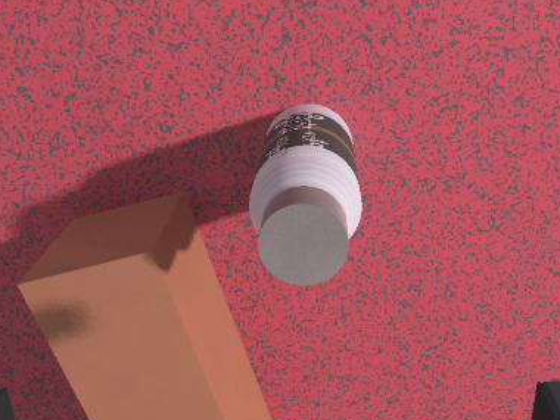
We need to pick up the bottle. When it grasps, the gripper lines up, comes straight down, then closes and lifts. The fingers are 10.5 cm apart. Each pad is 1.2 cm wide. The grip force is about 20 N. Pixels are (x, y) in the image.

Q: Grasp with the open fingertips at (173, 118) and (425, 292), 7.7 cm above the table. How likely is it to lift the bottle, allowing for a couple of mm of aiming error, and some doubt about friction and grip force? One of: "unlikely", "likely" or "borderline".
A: likely
